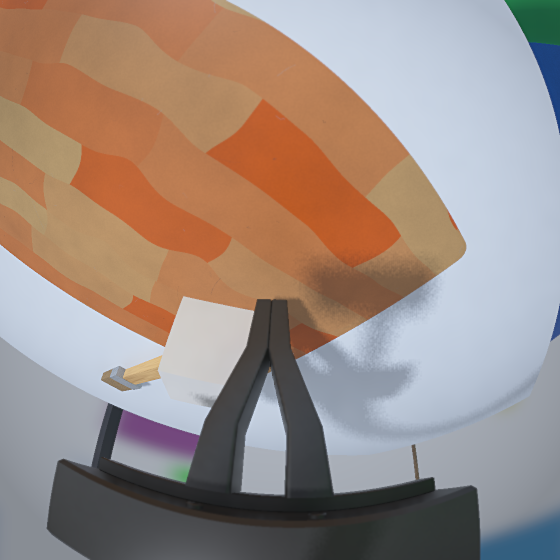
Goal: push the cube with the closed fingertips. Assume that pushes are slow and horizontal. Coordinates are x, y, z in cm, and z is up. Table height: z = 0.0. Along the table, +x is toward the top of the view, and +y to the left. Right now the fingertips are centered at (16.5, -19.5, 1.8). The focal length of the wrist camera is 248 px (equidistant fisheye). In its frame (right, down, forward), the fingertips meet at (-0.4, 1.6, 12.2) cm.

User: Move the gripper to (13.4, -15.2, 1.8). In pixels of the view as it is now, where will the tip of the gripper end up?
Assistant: (204, 341)

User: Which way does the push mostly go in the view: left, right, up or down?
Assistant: left

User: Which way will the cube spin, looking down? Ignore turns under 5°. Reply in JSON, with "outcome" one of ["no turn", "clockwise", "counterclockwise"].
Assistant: {"outcome": "counterclockwise"}

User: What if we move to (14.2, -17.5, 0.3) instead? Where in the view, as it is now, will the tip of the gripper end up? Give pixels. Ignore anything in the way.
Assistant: (242, 316)
